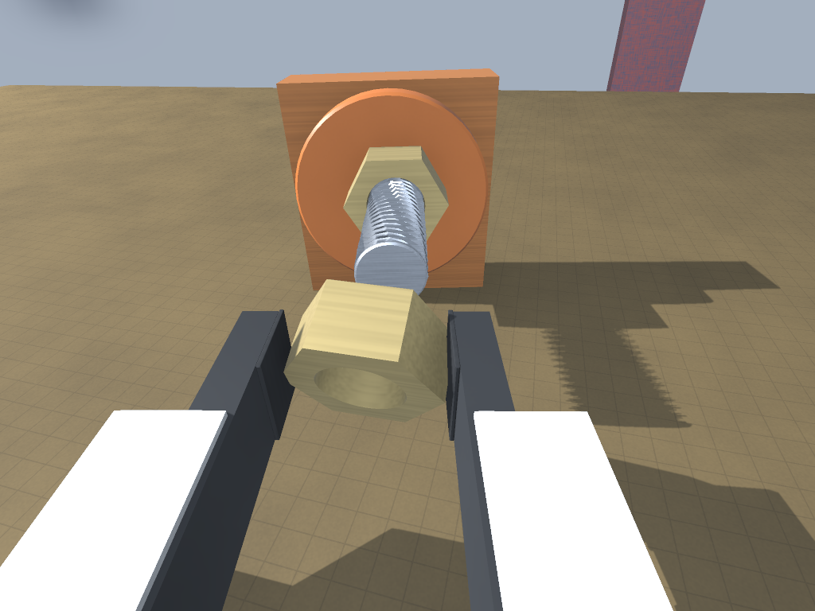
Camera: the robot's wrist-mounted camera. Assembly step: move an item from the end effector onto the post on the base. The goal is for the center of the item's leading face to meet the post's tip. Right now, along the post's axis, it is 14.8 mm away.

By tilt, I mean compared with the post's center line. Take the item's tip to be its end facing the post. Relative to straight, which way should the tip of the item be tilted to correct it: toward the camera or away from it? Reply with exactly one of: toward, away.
away

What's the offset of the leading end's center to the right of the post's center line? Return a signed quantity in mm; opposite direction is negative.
-2

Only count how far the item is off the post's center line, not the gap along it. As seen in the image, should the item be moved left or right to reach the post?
Right

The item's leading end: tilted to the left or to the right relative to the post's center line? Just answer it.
right

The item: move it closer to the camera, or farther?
Closer

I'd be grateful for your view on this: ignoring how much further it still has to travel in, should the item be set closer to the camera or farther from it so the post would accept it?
closer
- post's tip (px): [390, 276]
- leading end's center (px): [377, 324]
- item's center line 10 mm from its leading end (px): [367, 361]
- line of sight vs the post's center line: 31°
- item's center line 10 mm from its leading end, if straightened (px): [374, 351]
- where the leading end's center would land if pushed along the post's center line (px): [380, 290]
